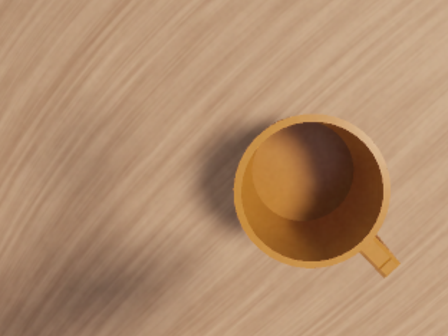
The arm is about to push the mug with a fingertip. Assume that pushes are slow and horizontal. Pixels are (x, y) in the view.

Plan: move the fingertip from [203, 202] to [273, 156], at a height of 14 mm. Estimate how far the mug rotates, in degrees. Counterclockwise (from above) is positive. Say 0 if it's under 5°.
-25
